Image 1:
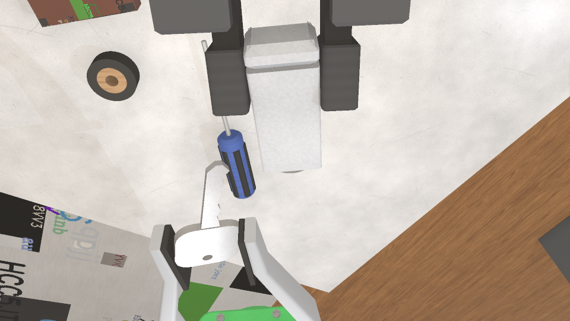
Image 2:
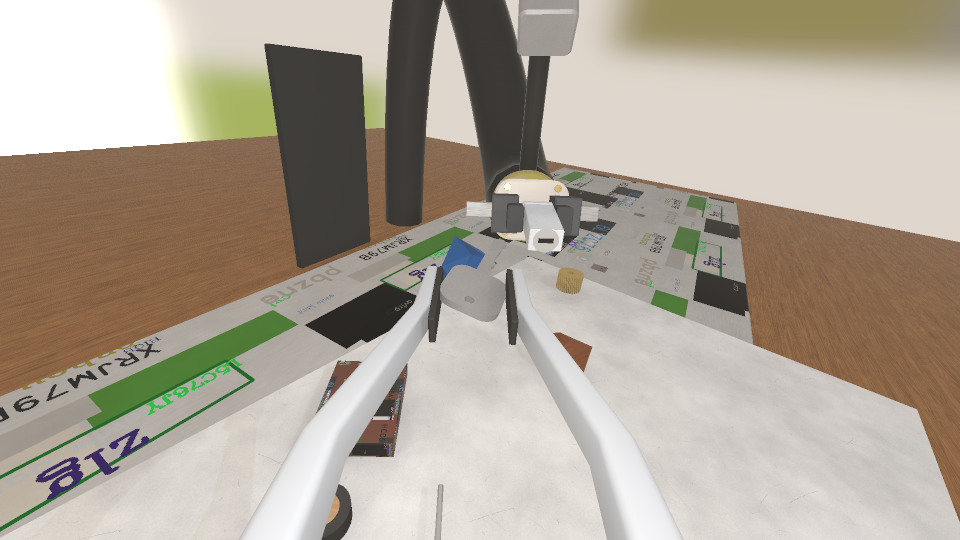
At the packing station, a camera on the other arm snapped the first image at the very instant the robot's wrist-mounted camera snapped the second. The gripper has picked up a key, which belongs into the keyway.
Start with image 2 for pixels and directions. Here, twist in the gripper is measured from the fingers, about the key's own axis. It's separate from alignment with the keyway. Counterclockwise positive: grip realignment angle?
+16°

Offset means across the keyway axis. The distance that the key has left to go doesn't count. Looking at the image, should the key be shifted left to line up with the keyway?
No

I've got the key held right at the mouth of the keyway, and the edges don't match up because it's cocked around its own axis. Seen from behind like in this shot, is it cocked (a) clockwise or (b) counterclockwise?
a

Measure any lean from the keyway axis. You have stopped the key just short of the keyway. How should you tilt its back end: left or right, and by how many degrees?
Right, 16°
